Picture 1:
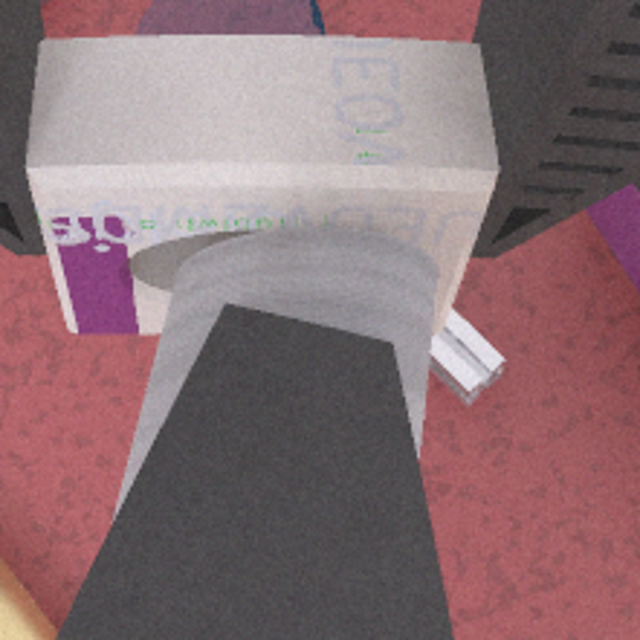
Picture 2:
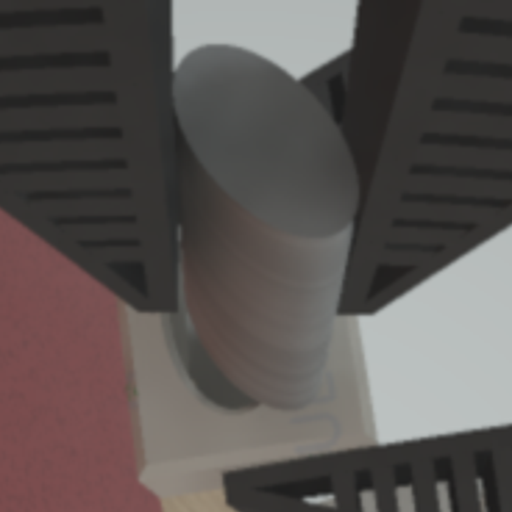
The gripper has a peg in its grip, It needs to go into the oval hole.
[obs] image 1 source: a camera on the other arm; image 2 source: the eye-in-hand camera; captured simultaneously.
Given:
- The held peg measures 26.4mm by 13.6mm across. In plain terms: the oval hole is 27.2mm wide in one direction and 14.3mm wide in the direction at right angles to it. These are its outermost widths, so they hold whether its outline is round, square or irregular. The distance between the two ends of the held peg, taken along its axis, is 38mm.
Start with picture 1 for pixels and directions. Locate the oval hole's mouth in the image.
(264, 274)
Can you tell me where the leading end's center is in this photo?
(303, 275)
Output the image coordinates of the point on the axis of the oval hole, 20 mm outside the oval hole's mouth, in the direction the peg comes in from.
(267, 458)
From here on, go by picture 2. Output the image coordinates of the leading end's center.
(252, 324)
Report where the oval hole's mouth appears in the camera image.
(223, 306)
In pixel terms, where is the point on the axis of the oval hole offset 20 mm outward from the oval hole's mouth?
(201, 250)
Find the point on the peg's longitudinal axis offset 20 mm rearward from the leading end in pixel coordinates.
(257, 236)
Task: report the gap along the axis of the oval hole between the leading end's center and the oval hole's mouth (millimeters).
2.2 mm
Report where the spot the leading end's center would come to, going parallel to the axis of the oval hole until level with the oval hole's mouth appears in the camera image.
(253, 329)
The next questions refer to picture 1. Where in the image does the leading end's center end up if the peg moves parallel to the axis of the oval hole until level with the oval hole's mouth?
(303, 257)
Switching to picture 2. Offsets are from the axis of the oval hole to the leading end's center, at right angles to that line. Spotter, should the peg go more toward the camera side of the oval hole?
No
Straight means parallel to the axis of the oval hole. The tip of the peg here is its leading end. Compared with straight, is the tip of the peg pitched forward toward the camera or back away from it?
The tip is pitched forward toward the camera.
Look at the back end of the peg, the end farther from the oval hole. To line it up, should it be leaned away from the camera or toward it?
Toward it
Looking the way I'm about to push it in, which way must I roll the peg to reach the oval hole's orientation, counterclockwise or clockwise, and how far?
Clockwise, 21°.
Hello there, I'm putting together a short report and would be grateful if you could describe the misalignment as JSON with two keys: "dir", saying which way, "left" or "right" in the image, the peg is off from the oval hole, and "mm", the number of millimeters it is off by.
{"dir": "right", "mm": 2.7}
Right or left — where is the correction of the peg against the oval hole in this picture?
Left
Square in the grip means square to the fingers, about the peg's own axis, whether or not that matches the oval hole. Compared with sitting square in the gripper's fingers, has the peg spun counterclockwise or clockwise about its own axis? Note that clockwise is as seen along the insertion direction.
counterclockwise
